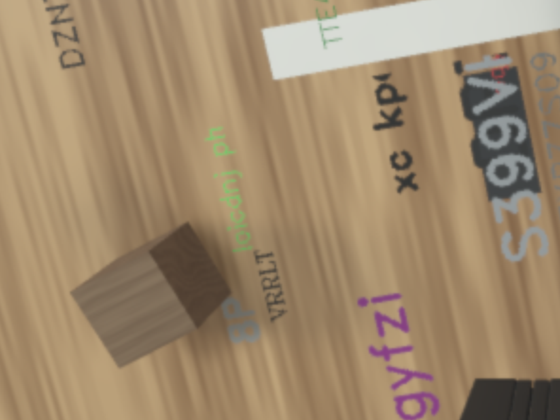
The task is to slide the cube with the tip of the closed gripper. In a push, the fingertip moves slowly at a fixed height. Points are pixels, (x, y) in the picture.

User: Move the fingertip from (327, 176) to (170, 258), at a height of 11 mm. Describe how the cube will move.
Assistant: It slides, and turns counterclockwise by about 35° (seen from above).
